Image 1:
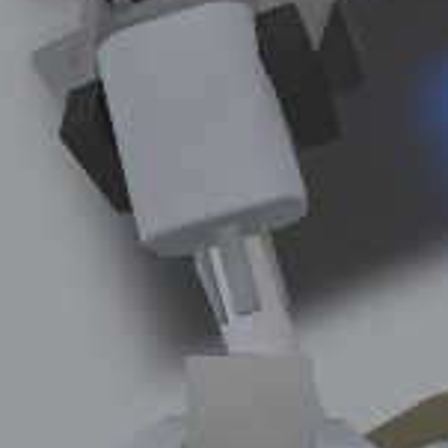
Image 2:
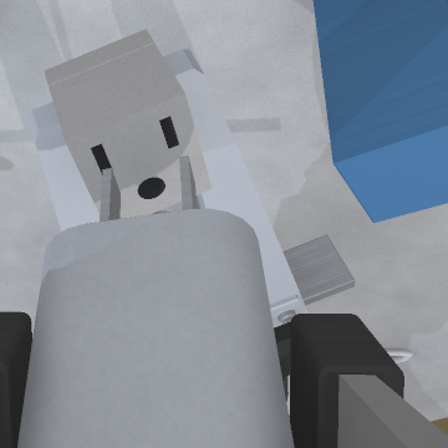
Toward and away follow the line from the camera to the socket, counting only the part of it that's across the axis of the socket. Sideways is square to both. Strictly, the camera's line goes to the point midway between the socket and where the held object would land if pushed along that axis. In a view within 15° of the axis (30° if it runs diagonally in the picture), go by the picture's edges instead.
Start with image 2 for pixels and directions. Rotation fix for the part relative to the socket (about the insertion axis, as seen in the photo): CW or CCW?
CCW
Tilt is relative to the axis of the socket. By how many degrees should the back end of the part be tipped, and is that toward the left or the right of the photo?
16°, toward the right.
